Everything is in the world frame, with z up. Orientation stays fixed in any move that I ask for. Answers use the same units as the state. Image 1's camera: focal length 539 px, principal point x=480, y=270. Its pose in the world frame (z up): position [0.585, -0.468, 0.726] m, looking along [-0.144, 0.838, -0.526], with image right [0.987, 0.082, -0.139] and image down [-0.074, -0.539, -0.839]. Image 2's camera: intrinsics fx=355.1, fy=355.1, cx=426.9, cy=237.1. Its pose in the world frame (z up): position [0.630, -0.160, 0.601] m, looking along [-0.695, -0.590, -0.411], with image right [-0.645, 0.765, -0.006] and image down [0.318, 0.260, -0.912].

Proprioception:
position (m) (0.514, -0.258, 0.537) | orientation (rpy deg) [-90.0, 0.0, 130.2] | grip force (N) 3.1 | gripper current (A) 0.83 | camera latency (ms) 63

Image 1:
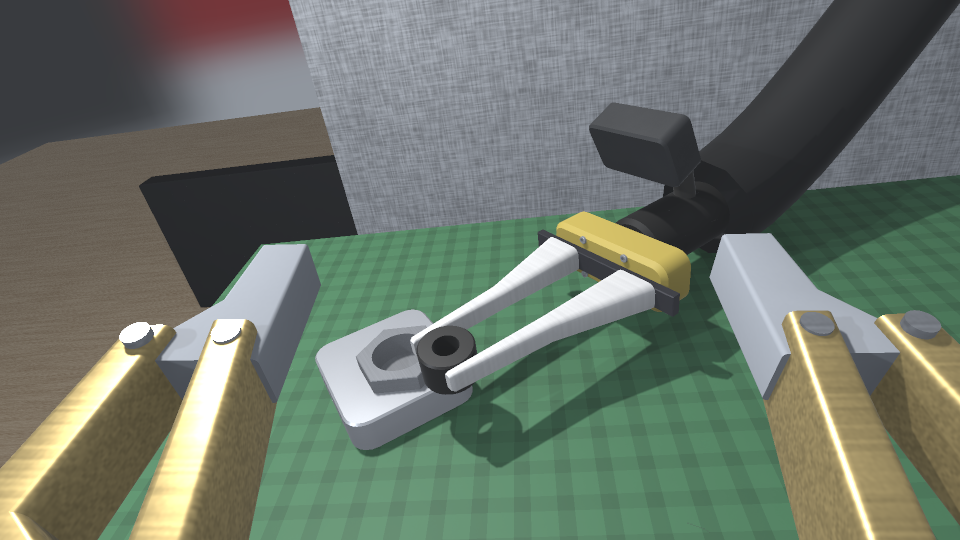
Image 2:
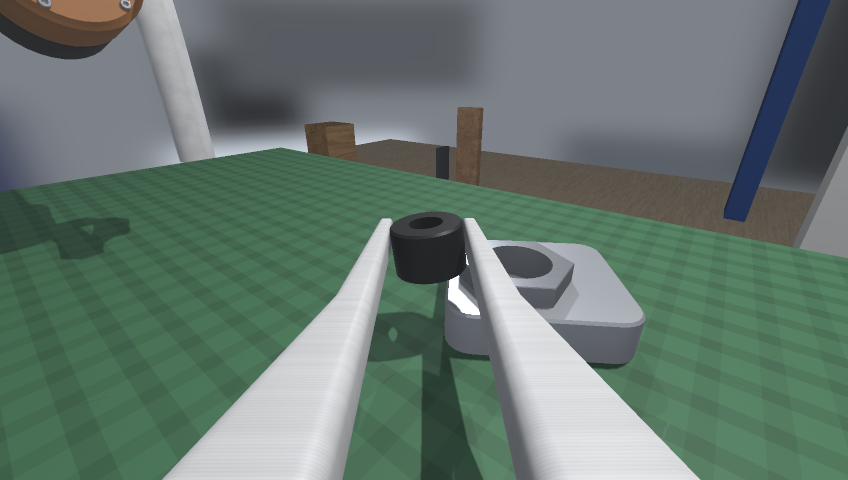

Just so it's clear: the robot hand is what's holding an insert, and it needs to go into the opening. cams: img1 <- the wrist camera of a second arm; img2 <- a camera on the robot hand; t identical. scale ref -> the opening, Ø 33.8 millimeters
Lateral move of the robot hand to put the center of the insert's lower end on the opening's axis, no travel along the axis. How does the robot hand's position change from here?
(-0.036, 0.024, 0.000)
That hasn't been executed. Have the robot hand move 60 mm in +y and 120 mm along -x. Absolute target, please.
(0.394, -0.198, 0.537)
